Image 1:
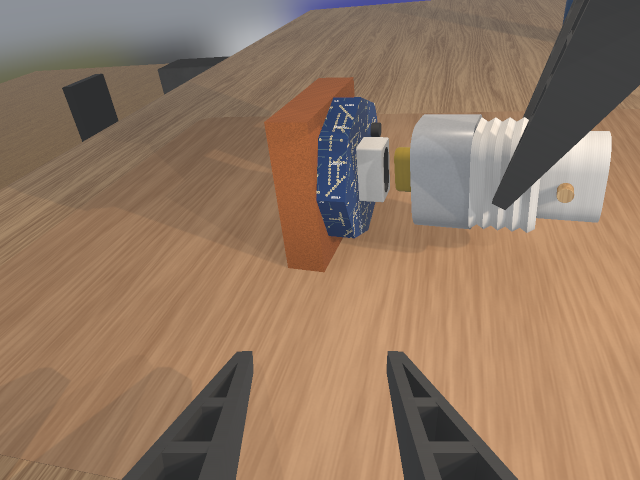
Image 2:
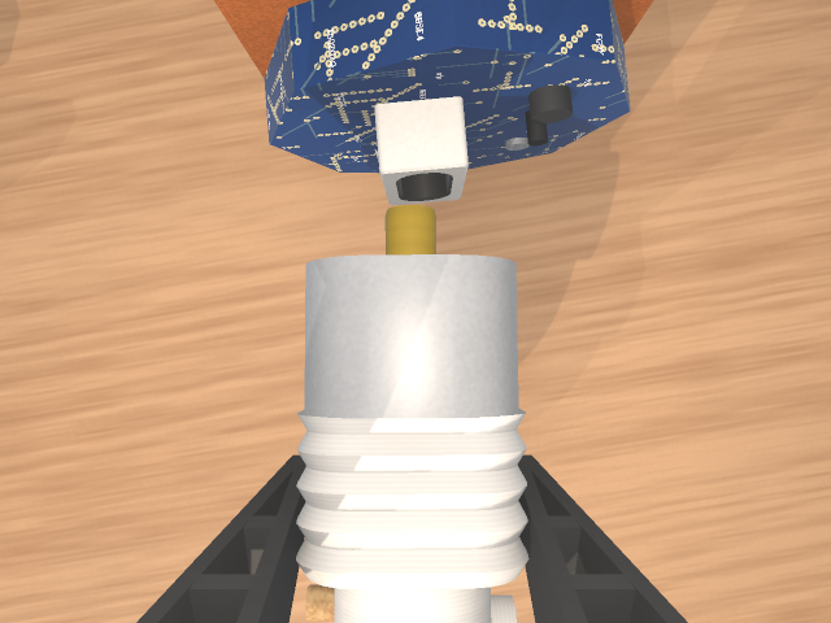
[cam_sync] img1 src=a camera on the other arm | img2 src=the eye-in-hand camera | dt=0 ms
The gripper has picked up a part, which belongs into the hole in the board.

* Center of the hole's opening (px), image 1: (386, 170)
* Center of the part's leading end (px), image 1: (397, 169)
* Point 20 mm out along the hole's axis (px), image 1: (435, 172)
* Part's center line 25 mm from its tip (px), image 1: (461, 172)
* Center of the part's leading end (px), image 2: (410, 218)
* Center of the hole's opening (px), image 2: (424, 188)
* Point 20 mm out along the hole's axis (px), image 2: (435, 308)
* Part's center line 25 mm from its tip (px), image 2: (411, 372)
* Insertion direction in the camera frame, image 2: [-0.08, -1.00, 0.04]
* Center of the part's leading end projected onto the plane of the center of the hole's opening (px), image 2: (408, 187)
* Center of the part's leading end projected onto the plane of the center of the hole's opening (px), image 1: (384, 168)
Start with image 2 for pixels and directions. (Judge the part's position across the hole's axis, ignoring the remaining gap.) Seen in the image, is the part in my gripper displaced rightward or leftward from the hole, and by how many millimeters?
Leftward, 2.7 mm
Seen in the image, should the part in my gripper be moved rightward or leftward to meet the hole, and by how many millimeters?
Rightward, 2.7 mm
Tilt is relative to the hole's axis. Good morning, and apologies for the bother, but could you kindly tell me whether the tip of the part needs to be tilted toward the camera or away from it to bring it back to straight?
Toward
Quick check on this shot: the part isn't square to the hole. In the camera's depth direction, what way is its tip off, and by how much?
Away from the camera, 2.2°
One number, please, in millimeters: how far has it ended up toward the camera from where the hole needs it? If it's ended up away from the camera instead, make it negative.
+1.7 mm
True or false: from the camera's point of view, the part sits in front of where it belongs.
True
